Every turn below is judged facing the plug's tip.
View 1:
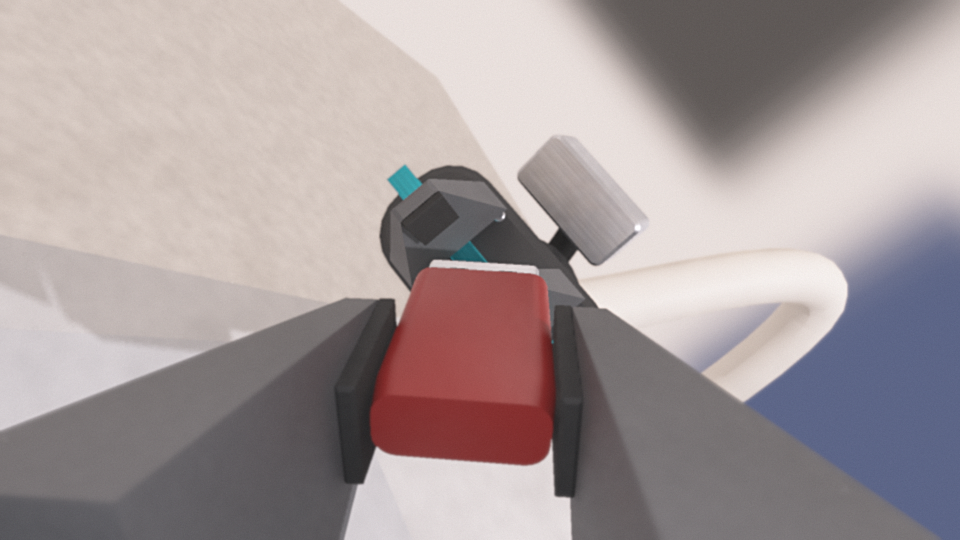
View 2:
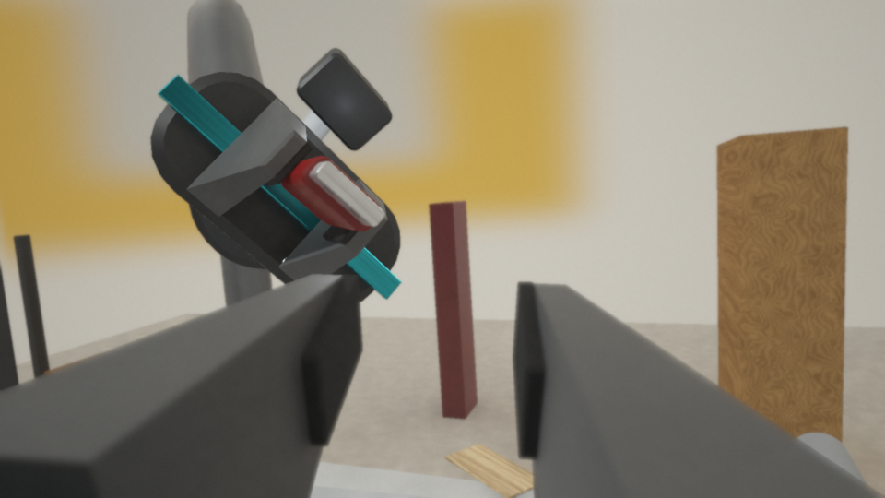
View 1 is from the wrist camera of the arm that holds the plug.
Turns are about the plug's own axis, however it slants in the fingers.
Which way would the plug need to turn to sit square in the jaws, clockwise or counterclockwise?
clockwise
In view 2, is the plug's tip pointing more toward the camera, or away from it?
toward
